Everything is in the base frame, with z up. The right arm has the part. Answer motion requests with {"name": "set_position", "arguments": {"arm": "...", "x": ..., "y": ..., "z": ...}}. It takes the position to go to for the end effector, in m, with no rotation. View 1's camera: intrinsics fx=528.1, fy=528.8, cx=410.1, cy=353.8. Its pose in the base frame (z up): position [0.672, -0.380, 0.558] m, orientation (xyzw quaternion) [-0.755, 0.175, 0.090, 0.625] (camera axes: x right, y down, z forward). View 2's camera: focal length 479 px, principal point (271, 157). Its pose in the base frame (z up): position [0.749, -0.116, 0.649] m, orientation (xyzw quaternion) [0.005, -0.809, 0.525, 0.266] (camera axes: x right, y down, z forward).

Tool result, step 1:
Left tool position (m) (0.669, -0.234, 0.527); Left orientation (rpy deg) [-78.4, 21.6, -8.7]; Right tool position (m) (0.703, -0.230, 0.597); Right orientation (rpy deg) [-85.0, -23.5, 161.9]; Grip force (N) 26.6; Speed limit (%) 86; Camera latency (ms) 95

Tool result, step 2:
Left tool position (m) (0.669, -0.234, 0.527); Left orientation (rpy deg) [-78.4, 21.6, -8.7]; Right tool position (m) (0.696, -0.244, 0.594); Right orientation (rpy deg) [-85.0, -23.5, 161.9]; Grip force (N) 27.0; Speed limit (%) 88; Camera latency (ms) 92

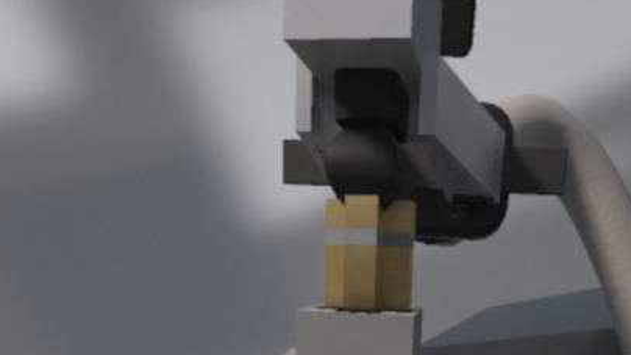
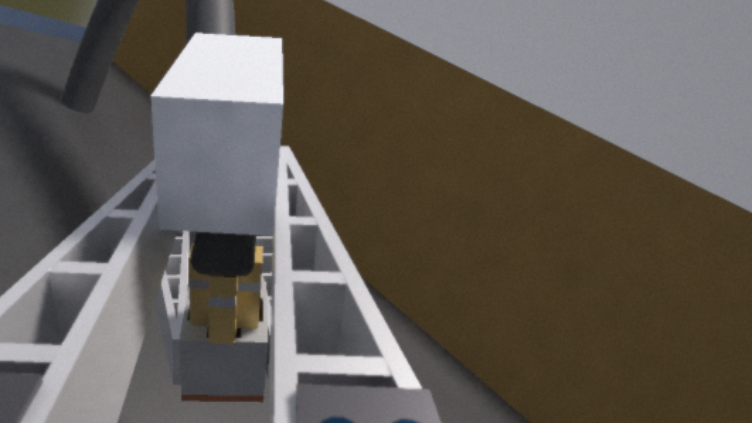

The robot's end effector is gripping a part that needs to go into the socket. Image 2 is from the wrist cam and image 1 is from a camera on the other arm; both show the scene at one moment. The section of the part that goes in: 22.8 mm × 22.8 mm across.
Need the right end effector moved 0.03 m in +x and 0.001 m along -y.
{"name": "set_position", "arguments": {"arm": "right", "x": 0.726, "y": -0.245, "z": 0.594}}
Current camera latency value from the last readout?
92 ms
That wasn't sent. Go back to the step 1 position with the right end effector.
{"name": "set_position", "arguments": {"arm": "right", "x": 0.703, "y": -0.230, "z": 0.597}}
